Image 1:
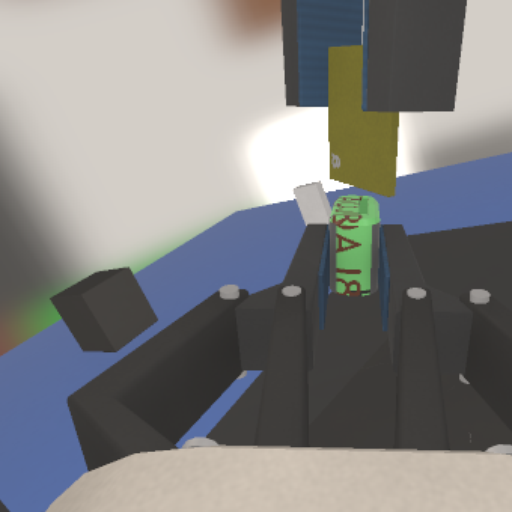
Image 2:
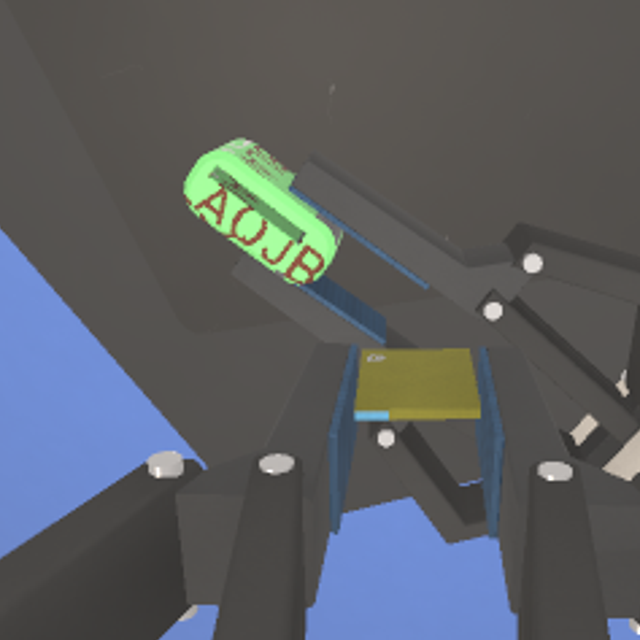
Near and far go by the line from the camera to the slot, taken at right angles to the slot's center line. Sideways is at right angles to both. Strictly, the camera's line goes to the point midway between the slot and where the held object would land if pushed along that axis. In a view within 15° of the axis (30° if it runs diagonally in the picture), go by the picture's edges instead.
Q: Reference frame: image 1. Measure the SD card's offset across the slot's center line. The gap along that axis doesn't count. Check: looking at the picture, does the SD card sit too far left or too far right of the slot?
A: Too far left
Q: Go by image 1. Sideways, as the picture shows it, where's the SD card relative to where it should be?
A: Too far left
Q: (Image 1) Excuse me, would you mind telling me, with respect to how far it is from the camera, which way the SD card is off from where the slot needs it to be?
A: Too near the camera
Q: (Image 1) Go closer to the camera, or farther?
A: Farther.
